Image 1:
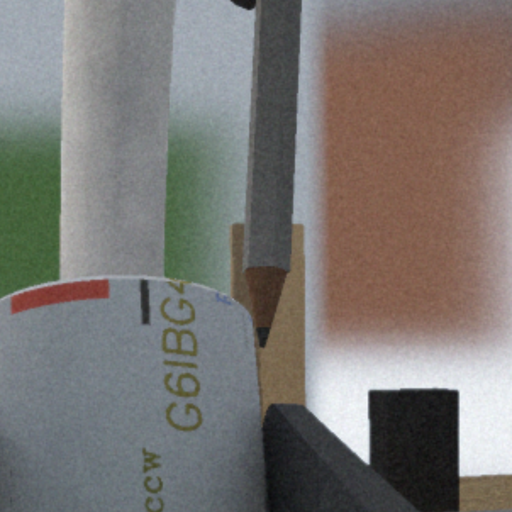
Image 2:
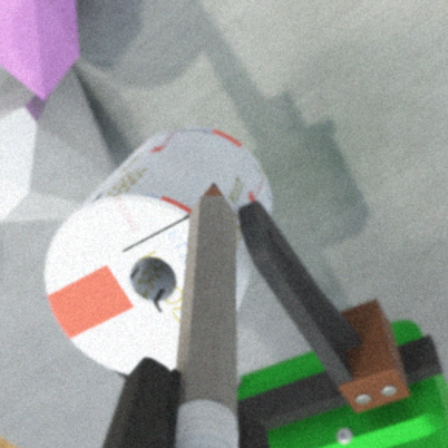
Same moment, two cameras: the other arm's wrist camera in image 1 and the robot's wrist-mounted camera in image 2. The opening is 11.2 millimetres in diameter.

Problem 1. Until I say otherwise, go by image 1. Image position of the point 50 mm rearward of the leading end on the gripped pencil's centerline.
(274, 90)

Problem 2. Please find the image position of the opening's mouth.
(139, 332)

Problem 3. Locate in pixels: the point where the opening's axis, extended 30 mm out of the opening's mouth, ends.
(132, 172)

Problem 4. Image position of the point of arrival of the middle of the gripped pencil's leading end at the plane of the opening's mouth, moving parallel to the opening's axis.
(263, 357)

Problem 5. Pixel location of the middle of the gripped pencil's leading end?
(262, 347)

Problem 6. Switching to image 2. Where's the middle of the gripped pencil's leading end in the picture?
(213, 185)

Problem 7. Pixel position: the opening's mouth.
(153, 280)

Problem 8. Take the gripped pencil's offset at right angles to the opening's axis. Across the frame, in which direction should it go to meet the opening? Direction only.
left

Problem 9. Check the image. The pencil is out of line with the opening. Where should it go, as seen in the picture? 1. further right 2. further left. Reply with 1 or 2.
2

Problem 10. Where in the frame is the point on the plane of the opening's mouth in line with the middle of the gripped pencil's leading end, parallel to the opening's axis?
(215, 182)

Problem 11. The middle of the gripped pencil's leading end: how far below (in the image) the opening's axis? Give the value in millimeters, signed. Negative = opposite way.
-24

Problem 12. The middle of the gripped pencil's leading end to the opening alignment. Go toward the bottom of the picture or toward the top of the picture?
Down

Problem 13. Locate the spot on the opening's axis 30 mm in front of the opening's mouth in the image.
(115, 340)

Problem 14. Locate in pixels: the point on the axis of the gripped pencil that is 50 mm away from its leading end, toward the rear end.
(208, 311)

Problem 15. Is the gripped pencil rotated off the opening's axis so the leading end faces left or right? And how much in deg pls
Left, 10 deg

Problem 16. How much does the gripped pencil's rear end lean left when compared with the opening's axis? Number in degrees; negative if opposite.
-10

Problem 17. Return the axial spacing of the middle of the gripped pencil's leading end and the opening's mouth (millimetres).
2 mm

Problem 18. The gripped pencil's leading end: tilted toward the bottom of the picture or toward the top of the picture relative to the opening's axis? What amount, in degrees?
Up, 6 deg

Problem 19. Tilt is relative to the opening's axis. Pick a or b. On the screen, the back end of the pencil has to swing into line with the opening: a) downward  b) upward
b

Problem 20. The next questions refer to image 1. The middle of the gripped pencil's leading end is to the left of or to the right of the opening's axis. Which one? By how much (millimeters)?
Right, 21 mm

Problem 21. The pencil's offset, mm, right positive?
21 mm

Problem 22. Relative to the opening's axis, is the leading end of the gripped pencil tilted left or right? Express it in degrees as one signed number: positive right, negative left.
-7

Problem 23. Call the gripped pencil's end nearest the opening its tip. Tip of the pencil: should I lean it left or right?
Right.
